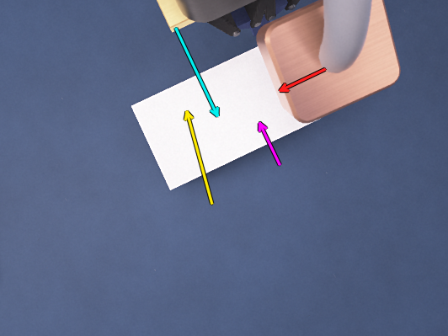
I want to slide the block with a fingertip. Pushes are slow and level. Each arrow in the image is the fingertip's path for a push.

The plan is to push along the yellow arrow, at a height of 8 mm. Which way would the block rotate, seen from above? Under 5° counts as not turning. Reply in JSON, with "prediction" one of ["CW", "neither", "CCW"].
{"prediction": "CW"}
